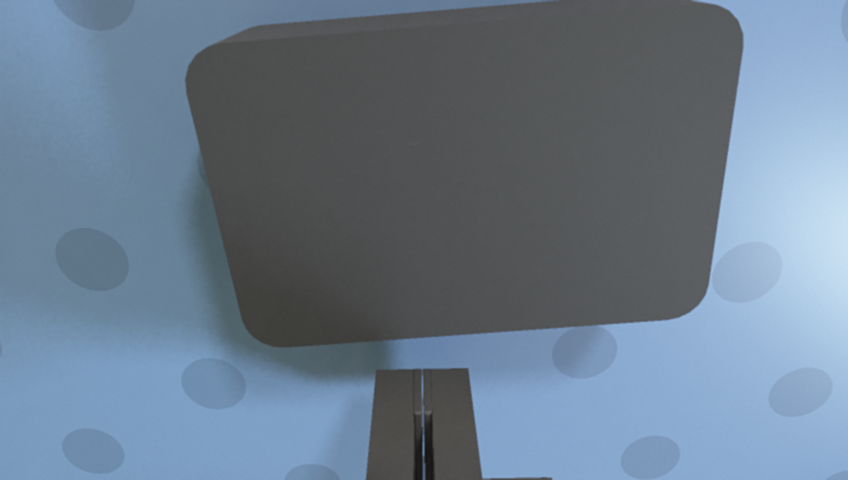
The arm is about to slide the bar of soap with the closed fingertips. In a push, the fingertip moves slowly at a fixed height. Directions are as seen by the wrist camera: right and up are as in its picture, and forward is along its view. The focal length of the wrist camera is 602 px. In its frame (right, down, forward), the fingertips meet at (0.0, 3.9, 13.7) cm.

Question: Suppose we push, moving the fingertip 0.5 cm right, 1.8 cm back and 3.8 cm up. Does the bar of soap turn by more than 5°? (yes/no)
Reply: no

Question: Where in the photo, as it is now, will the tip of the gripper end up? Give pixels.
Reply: (446, 240)

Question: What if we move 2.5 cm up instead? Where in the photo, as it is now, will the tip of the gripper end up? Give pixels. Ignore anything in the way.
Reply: (422, 300)
